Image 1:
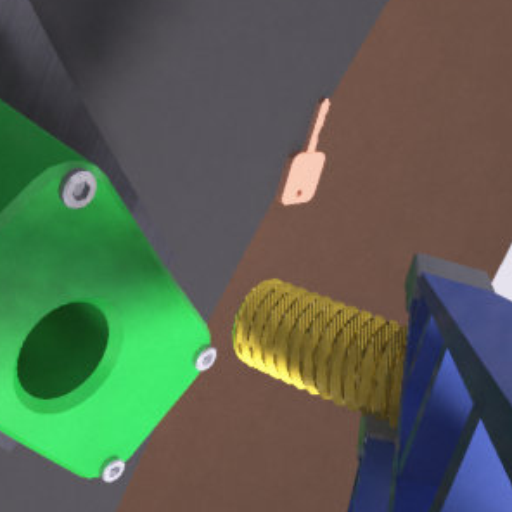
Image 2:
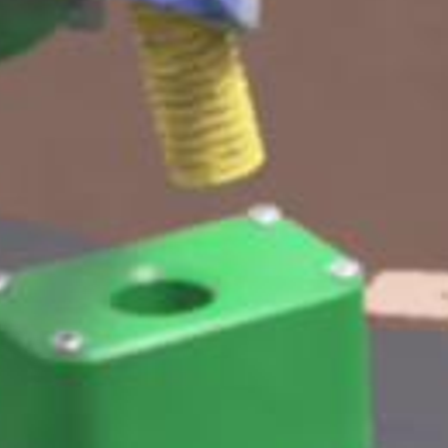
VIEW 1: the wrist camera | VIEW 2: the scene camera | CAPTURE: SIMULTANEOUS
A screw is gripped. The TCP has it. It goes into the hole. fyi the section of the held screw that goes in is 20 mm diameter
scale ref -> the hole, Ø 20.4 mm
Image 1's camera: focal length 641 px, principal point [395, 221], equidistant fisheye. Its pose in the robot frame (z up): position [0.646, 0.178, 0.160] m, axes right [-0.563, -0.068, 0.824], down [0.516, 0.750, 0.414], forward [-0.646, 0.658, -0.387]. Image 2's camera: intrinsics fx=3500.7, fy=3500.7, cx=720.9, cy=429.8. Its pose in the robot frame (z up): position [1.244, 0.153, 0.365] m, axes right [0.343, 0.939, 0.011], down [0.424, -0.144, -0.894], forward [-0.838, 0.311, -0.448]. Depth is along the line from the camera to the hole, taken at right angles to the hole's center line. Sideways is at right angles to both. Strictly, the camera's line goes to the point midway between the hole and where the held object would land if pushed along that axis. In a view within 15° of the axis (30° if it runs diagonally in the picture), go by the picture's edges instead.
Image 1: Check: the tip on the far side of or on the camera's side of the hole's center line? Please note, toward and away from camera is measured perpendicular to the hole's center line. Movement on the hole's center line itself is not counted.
far side
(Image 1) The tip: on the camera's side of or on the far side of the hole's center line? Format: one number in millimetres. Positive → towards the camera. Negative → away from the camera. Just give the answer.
-33.8
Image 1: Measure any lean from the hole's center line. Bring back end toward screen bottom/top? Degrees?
Toward screen bottom, 8°
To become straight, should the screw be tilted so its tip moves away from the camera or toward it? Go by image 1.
It should be tilted so its tip moves toward the camera.
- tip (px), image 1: [260, 320]
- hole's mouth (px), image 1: [70, 358]
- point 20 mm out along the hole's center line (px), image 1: [141, 424]
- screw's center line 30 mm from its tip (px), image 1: [379, 368]
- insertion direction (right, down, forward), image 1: [-0.82, -0.41, 0.39]
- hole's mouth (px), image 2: [161, 290]
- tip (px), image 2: [216, 168]
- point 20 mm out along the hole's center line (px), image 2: [155, 195]
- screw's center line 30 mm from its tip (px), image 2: [182, 30]
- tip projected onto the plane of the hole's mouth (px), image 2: [218, 202]
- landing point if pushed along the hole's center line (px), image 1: [235, 304]
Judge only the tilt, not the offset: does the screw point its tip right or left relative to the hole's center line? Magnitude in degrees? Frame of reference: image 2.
right, 10°
